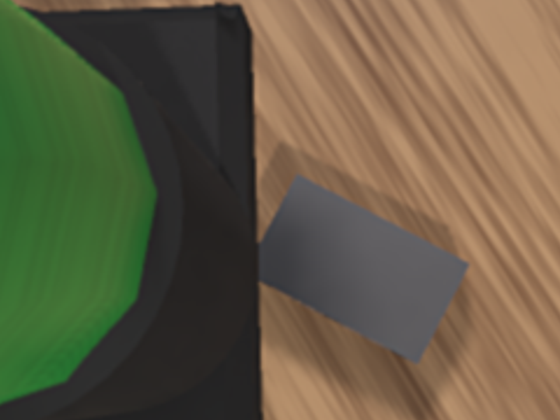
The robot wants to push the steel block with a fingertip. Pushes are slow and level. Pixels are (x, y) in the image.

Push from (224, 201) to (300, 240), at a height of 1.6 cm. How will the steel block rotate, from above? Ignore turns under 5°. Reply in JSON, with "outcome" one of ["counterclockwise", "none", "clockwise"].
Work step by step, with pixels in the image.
In the image, it goes mostly right.
The center of mass is at (358, 271).
The push's line passes through the center of mass.
Pushing right, through the center of mass, slides it with almost no turn.
Answer: {"outcome": "none"}
